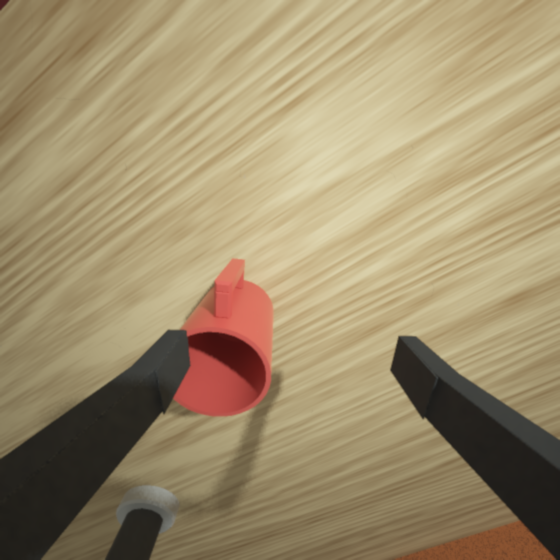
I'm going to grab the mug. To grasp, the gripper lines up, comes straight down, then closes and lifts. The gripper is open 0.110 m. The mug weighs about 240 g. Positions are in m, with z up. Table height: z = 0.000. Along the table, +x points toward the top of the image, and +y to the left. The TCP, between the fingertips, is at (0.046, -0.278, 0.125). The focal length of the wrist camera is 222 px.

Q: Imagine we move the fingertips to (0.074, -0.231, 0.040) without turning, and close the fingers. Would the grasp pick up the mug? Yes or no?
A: Yes

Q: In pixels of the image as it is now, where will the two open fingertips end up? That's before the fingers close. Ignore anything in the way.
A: (167, 258) and (296, 262)

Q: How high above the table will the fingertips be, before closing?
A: 0.040 m

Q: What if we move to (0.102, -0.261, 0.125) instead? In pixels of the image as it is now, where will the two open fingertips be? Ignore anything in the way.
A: (133, 241) and (377, 250)

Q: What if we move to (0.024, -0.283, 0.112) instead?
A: (210, 363) and (385, 367)

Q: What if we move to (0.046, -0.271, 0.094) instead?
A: (196, 319) and (361, 323)

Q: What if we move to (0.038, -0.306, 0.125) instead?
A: (242, 359) and (442, 364)
